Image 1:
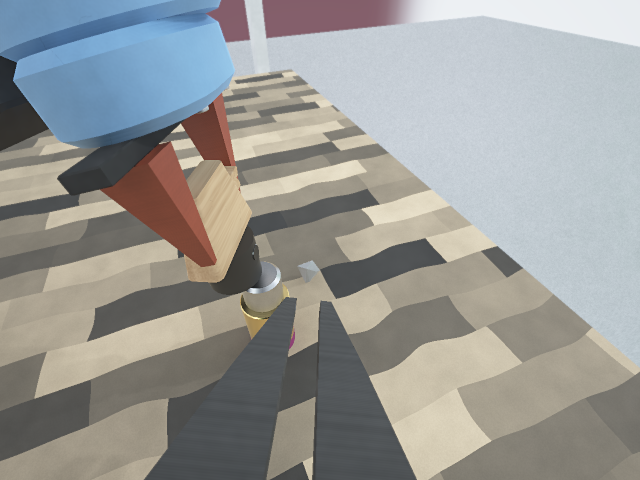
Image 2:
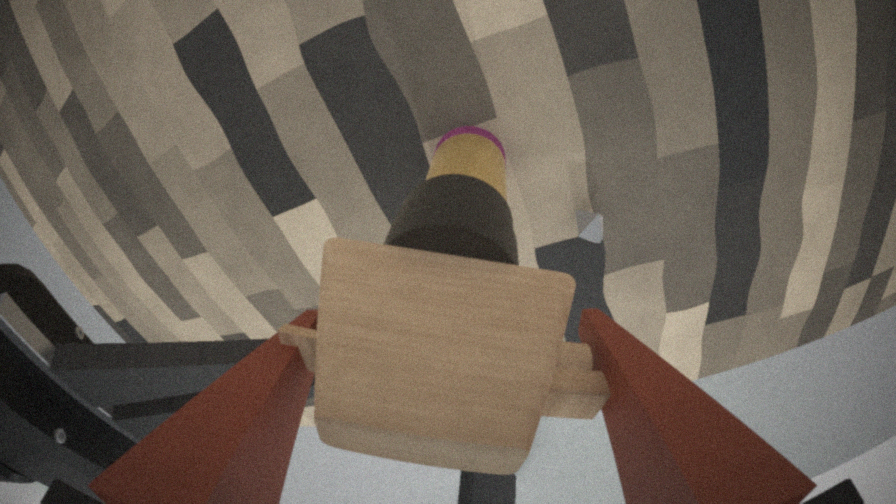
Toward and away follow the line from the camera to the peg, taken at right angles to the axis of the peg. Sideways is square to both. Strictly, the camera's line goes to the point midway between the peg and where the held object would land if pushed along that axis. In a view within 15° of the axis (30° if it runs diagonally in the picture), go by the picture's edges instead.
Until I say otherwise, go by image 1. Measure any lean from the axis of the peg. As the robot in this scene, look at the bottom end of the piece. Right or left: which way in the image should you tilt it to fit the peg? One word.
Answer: left
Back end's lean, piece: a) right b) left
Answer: b
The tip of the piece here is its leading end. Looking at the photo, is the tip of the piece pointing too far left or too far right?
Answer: It's pointing too far right.
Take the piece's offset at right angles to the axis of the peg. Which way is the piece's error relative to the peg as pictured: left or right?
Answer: Left
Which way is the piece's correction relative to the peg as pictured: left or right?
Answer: Right
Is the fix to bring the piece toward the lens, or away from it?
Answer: Toward the lens, 4.8 mm.
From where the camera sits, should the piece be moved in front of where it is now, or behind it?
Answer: in front
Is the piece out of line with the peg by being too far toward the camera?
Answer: No
